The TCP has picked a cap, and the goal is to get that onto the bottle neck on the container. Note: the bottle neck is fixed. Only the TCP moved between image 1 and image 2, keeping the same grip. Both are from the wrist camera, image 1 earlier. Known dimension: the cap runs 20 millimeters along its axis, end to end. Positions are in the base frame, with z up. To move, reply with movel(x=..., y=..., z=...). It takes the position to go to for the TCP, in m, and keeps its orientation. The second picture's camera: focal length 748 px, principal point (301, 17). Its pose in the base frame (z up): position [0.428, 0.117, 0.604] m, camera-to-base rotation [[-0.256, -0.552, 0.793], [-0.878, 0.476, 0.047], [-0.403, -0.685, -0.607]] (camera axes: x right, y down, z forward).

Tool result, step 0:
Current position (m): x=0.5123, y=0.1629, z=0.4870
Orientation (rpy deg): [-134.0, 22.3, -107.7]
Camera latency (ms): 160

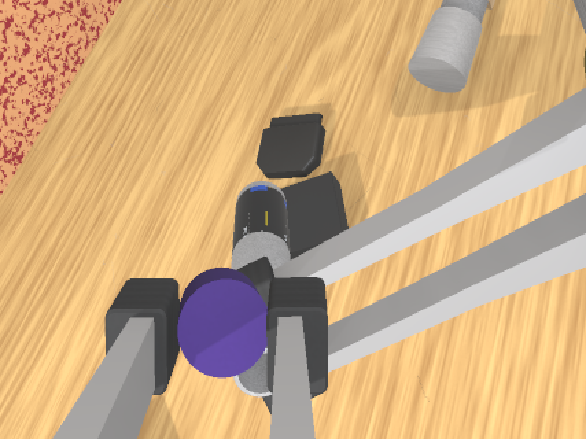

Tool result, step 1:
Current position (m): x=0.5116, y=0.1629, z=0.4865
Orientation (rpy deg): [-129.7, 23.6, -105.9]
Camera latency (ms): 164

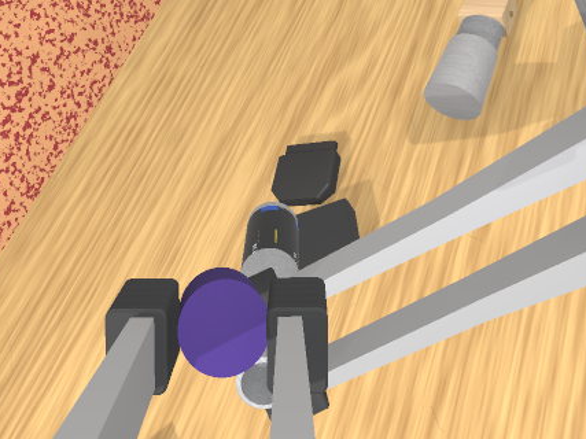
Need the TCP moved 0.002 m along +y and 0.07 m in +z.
movel(x=0.5116, y=0.1649, z=0.5565)
